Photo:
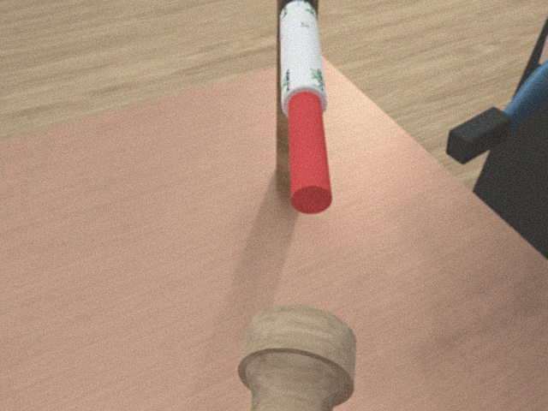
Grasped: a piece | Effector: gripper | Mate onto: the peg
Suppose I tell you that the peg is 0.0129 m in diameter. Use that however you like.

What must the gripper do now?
Tilt the piece's tail end 9° right and 6° to the far side, pivoting on its leading end. Shift the piece 4.3 mm right and 26.3 mm to the far side. Then push it straight on.

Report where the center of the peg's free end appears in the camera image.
[311, 200]

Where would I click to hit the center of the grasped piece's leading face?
[301, 336]

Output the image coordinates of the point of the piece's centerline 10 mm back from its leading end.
[294, 386]

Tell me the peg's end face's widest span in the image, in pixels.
41 px

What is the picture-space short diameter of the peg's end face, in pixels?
28 px

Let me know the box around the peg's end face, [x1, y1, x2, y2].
[291, 186, 332, 214]

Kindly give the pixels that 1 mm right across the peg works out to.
3.2

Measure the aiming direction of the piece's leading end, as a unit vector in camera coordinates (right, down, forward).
[0.17, -0.66, 0.73]

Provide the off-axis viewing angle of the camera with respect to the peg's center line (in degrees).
47°

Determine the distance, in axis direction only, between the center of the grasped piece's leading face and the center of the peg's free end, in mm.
59.8 mm

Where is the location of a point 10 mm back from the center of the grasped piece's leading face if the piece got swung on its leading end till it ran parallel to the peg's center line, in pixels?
[303, 389]

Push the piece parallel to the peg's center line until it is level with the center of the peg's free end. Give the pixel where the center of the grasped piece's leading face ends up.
[292, 135]
